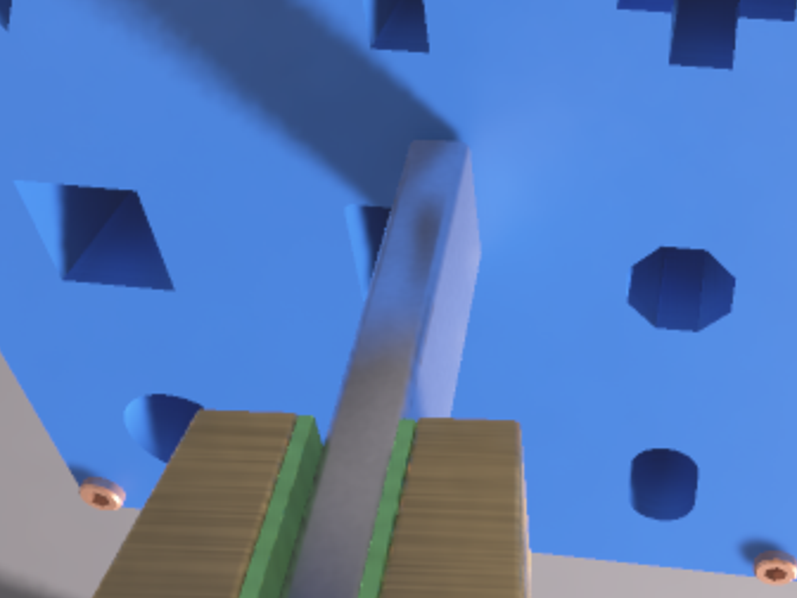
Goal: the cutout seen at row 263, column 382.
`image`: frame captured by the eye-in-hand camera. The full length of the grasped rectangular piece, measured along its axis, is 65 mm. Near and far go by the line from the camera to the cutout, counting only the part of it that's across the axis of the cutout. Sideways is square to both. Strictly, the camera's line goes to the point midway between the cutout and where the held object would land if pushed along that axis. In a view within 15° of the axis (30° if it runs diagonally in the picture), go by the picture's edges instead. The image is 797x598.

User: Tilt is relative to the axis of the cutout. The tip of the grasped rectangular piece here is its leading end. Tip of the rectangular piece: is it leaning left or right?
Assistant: Left.
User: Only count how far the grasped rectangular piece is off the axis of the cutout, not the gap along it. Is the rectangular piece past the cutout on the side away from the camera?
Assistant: No
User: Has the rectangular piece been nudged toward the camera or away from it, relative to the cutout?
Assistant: Toward it
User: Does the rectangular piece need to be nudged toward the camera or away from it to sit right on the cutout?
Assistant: Away from it
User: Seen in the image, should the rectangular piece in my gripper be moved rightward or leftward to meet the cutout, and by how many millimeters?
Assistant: Leftward, 3.9 mm
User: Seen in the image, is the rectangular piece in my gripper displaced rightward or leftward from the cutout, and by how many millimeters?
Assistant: Rightward, 3.9 mm
